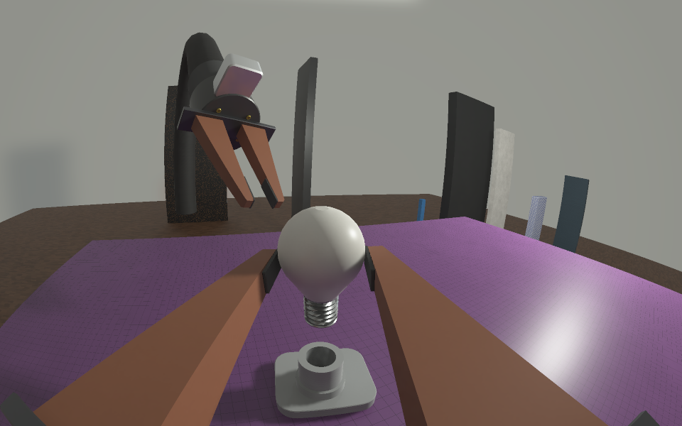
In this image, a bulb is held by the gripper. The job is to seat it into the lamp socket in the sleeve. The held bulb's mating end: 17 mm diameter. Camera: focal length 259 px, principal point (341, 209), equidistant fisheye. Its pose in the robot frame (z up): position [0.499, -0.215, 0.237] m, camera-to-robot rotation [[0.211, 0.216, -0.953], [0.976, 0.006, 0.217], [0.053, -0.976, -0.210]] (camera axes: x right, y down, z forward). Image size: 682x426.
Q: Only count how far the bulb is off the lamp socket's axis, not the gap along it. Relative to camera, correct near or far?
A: Far
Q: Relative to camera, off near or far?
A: Near
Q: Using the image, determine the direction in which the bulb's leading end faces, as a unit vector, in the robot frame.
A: [-0.08, 0.03, -1.00]
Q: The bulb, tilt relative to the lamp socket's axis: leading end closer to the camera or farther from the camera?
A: farther
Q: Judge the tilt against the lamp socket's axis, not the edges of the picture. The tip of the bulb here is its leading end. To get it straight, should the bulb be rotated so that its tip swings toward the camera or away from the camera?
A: Toward the camera
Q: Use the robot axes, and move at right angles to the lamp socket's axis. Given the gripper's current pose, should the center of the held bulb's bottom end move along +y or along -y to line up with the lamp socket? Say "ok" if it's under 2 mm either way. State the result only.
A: ok
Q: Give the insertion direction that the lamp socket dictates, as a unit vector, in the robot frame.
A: [0.00, 0.00, -1.00]
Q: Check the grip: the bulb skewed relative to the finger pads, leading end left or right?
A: left
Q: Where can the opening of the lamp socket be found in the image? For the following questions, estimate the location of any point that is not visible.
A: (320, 356)
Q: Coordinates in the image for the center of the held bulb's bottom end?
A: (320, 318)
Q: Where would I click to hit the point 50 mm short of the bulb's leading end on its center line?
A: (321, 226)
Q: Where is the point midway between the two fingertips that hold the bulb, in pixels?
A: (322, 256)
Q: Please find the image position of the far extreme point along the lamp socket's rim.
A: (320, 346)
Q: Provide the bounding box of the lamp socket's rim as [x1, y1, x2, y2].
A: [305, 346, 336, 367]
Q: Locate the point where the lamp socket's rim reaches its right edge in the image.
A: (336, 356)
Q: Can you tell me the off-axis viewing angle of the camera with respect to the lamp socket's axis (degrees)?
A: 45°
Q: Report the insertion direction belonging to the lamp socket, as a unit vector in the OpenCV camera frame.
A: [-0.05, 0.98, 0.21]
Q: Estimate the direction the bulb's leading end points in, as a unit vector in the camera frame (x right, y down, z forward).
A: [-0.04, 0.96, 0.29]
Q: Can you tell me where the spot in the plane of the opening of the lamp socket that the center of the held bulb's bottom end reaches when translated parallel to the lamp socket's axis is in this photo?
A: (320, 363)
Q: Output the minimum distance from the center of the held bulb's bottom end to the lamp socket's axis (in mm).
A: 6 mm
